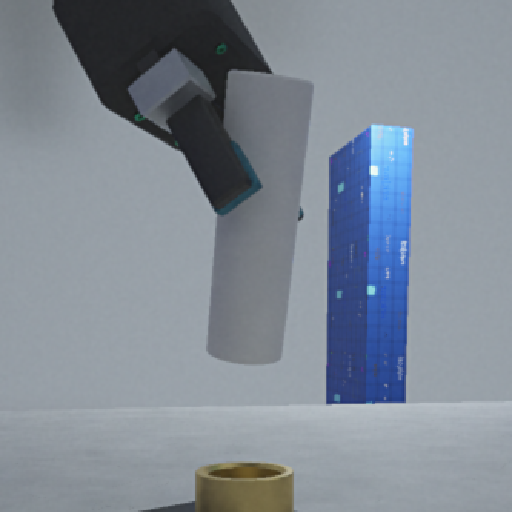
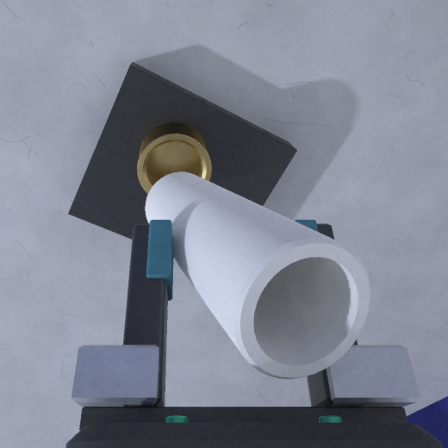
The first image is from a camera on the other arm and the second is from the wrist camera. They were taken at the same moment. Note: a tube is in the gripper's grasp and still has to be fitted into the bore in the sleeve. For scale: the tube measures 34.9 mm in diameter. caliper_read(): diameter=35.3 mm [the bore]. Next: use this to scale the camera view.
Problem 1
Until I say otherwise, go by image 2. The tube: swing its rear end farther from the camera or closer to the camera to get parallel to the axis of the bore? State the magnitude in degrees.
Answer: farther, 11°

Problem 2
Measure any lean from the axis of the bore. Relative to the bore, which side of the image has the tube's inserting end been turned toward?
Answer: Left

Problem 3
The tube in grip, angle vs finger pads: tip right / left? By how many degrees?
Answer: left, 16°
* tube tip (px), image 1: [244, 352]
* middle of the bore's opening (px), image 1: [244, 470]
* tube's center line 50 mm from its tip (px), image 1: [255, 243]
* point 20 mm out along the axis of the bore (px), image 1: [245, 428]
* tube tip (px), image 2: [180, 207]
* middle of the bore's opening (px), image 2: [174, 170]
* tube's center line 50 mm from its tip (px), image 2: [212, 234]
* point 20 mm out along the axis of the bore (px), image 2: [175, 182]
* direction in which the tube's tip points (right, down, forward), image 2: [-0.27, -0.22, 0.94]
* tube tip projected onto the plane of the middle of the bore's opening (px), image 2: [176, 170]
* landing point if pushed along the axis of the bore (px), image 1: [243, 470]

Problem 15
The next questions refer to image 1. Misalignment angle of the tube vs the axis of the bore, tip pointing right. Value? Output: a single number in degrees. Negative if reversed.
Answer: -5
